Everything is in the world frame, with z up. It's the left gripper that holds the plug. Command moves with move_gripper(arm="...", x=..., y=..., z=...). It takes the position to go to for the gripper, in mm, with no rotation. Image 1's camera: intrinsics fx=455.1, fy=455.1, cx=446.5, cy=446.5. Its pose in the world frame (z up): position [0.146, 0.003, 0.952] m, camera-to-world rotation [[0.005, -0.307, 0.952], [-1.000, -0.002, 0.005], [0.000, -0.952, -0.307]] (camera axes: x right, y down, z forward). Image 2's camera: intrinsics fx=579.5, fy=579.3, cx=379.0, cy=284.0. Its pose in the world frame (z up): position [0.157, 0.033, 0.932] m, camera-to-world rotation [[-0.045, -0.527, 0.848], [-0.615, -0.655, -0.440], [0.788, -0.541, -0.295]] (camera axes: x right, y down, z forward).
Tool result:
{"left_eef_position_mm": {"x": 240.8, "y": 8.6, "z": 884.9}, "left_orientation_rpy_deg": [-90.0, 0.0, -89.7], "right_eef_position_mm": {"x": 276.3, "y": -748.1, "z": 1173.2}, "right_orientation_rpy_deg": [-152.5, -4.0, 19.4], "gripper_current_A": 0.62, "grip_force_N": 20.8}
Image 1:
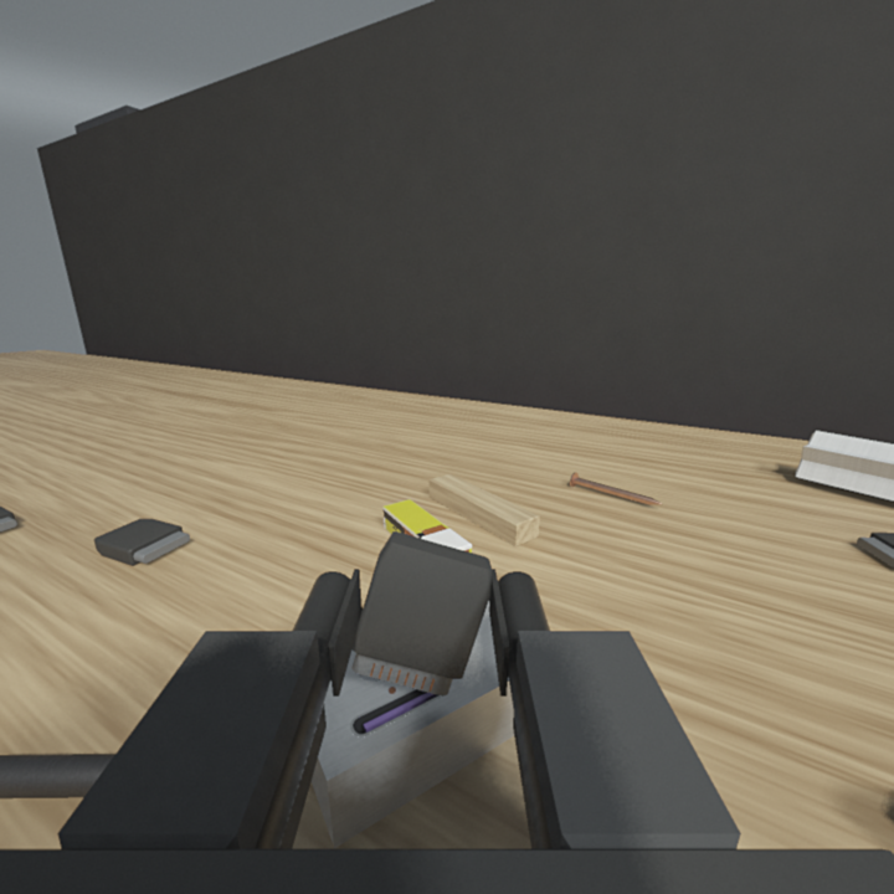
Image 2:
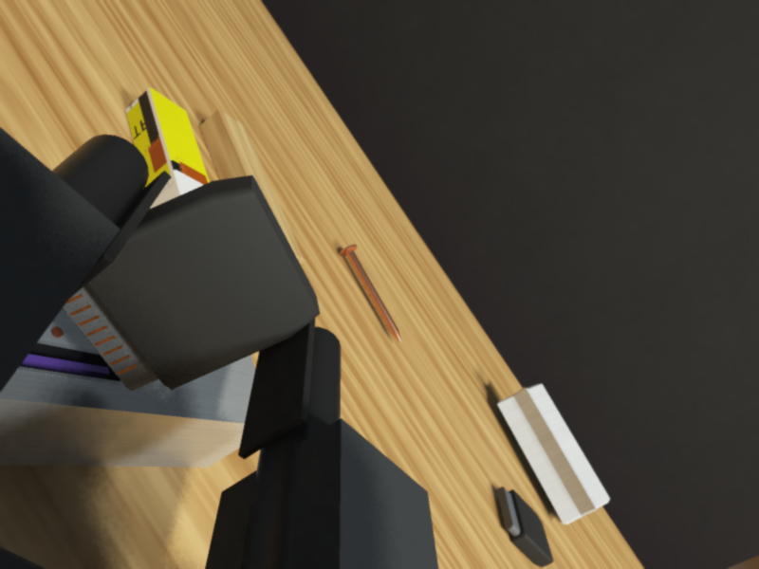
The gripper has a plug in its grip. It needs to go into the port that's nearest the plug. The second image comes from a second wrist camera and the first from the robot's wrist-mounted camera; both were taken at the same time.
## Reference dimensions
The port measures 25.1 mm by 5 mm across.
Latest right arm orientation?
[-152.5, -4.0, 19.4]
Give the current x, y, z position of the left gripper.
{"x": 240.8, "y": 8.6, "z": 884.9}
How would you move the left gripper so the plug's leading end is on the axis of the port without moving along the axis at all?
move_gripper(arm="left", x=240.7, y=8.6, z=884.9)
